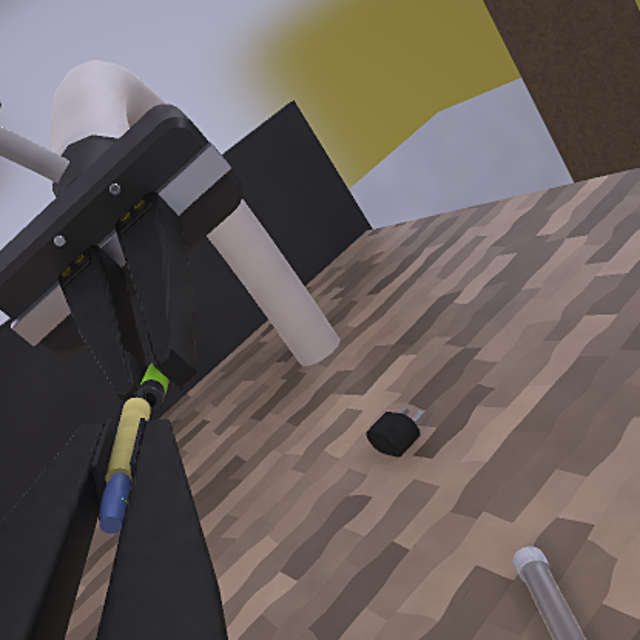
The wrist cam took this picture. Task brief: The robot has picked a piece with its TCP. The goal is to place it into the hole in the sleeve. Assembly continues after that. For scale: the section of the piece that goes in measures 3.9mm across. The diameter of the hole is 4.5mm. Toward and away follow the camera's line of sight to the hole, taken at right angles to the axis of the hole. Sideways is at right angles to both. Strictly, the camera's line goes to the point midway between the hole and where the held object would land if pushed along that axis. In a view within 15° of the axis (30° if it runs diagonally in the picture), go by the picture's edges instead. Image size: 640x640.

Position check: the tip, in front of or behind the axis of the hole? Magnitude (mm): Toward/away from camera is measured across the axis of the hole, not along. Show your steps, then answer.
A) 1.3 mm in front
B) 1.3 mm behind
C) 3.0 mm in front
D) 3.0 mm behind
Tip at (140, 395), hole at (148, 400)
Gap along the axis ≈ 8.6 mm
Pushed straight in, it lands at (143, 387)
Its miss has a component of 10.1 px toward the viewer
Scale that way ≈ 3.39 px/mm
Offset = 10.1 / 3.39 = 3.0 mm
Answer: C
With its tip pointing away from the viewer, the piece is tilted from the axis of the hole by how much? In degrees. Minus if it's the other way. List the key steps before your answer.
Tip at (140, 395)
50 mm back along its center line: (111, 521)
If it were straight, that would be at (109, 466)
The difference has a component of 53.9 px away from the viewer
At about 4.51 px/mm, that's 53.9 / 4.51 = 12.0 mm
Its rear end leans asin(12.0 / 50) = 14° that way, so its tip points toward the viewer
Answer: -14
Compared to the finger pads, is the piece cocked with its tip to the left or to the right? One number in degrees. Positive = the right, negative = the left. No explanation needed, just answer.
+1
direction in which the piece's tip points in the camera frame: [0.02, -0.48, 0.88]
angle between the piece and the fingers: 7 deg
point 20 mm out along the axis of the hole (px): (140, 422)
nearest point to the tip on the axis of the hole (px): (145, 409)
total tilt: 15 deg
